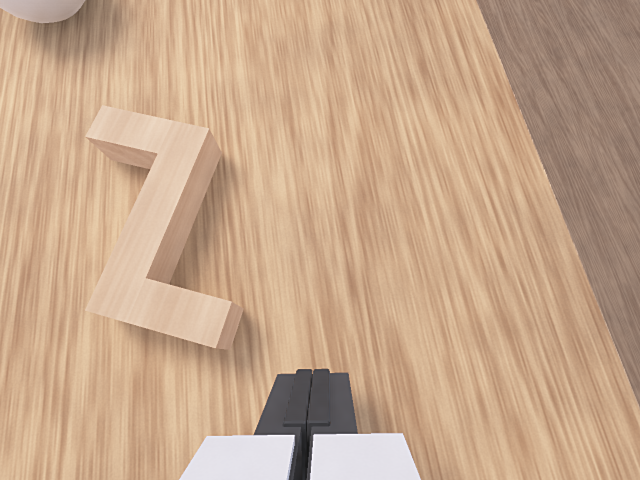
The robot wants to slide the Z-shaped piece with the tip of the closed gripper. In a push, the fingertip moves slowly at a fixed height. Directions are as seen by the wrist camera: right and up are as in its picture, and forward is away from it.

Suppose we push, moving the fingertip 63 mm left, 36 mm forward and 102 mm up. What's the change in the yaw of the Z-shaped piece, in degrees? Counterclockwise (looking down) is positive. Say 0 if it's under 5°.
13

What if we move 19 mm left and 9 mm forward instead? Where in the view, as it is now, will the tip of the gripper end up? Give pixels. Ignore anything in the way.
(268, 383)
